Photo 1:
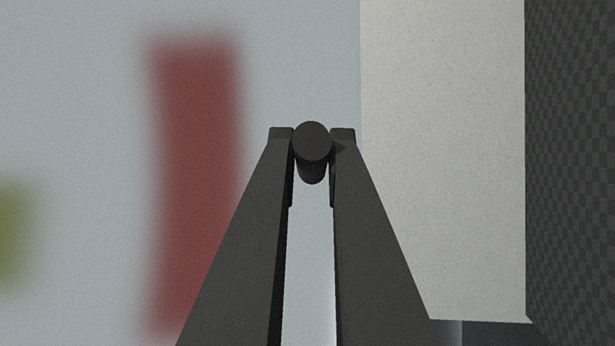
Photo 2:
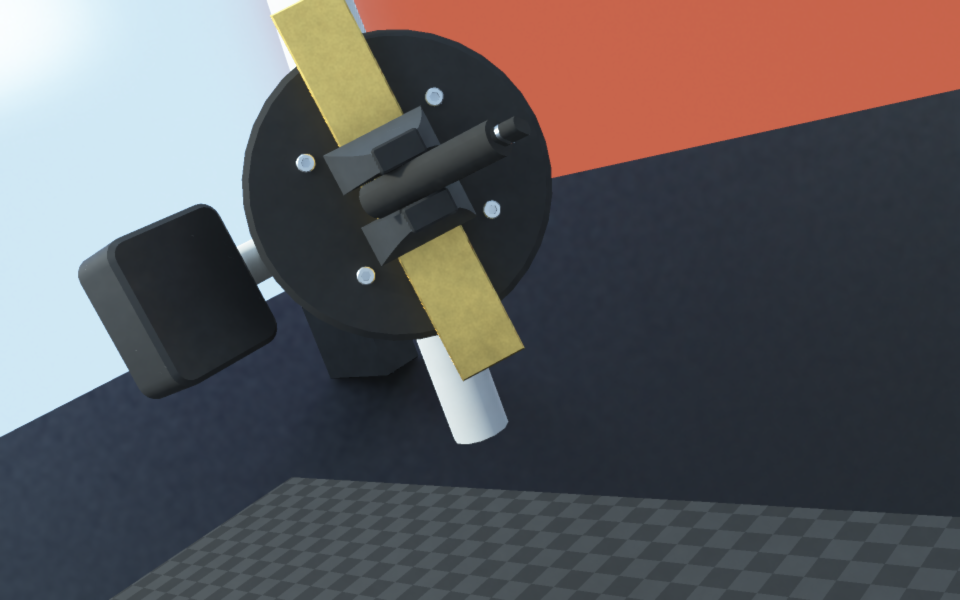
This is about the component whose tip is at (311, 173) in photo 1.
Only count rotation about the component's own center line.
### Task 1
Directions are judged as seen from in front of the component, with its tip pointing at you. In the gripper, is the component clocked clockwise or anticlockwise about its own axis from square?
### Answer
Clockwise
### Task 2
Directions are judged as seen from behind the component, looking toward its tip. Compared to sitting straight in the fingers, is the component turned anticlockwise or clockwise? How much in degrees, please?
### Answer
Anticlockwise, 32°
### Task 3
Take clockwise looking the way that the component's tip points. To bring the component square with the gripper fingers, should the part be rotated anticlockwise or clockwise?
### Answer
Clockwise
